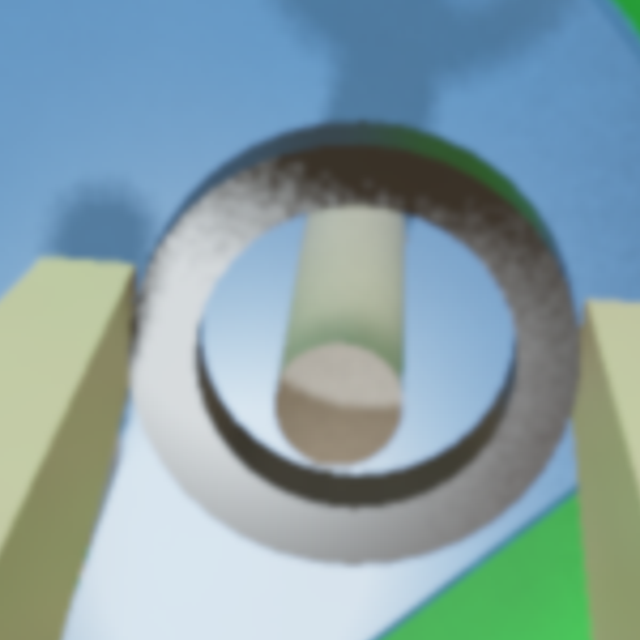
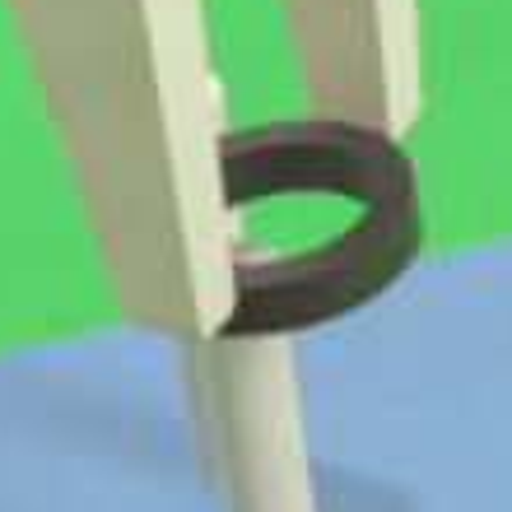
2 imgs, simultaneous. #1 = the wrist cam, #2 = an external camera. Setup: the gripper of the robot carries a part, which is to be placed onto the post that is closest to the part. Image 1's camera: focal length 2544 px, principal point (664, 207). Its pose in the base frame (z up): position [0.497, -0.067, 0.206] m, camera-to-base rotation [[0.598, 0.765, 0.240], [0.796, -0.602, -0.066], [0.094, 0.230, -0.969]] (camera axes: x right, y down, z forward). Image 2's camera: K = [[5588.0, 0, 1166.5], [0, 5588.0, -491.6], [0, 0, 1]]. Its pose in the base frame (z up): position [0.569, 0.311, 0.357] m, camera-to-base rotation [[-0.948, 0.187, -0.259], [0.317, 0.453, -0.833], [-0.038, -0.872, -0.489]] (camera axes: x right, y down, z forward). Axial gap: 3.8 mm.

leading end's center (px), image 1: (359, 328)
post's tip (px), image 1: (338, 406)
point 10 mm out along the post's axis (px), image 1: (333, 459)
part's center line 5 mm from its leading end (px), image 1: (356, 358)
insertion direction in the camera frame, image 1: [-0.09, -0.23, 0.97]
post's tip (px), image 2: (232, 265)
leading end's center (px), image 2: (280, 252)
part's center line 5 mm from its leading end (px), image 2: (270, 205)
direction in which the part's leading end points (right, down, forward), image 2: [0.09, 0.88, 0.46]
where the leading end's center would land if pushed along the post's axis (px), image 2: (285, 286)
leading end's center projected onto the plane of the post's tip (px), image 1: (360, 311)
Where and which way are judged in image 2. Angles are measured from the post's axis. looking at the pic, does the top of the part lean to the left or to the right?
left
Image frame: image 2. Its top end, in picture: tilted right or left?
left
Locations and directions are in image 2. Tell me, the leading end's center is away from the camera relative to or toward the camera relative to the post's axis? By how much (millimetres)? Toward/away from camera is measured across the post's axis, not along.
toward, 4.4 mm
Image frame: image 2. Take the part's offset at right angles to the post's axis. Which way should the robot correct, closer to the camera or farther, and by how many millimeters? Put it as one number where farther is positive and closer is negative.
+4.4 mm
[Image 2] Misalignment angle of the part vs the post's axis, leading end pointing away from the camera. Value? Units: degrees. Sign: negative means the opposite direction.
-2.2
